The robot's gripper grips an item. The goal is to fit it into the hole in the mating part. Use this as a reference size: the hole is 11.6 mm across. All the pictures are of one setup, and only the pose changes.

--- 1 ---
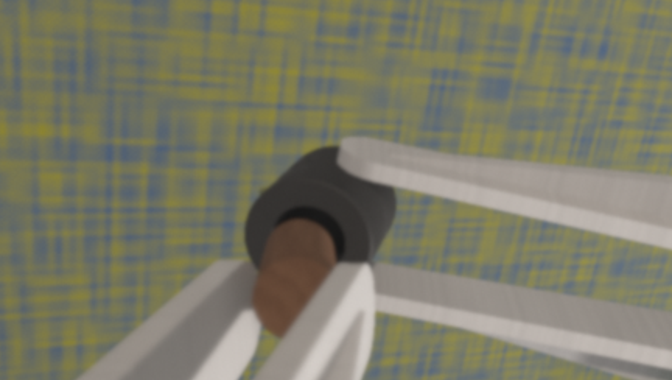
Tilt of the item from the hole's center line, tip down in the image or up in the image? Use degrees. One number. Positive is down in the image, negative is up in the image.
10

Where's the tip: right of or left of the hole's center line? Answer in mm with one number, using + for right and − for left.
-0.2

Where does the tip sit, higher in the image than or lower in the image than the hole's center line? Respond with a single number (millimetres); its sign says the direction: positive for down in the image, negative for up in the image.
0.2
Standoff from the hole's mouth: 4.4 mm

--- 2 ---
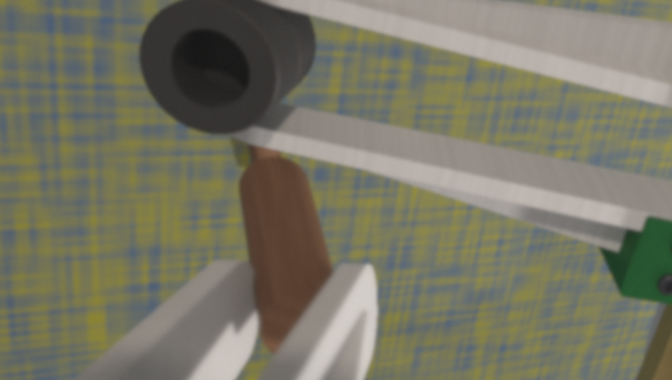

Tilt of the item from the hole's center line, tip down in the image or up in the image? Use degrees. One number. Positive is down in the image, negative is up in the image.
-8

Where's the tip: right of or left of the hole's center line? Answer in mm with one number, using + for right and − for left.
8.6

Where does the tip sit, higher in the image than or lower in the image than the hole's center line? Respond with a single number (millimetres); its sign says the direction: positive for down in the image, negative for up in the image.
16.2
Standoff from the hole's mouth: 5.8 mm
